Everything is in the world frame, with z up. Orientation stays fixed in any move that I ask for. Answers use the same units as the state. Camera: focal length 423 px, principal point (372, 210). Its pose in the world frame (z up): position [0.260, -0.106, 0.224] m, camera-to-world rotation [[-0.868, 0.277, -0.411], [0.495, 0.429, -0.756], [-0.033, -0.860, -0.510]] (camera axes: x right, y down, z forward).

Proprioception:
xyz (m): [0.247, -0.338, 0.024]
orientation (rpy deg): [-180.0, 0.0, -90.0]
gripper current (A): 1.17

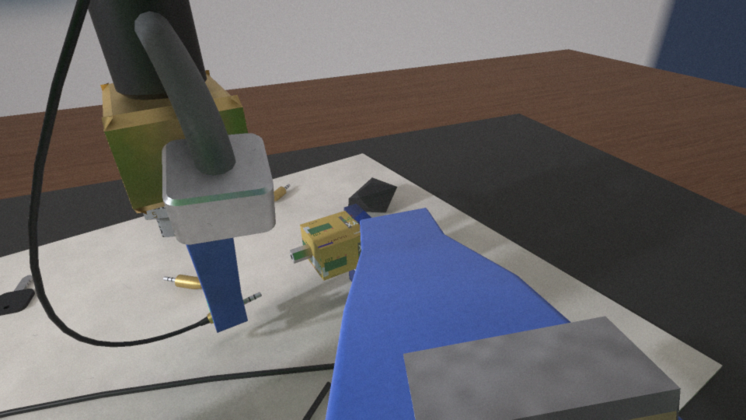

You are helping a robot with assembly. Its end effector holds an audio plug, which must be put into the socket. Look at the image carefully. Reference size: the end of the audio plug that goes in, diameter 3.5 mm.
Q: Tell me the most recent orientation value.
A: [-180.0, 0.0, -90.0]
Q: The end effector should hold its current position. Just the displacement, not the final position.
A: [0.000, 0.000, 0.000]
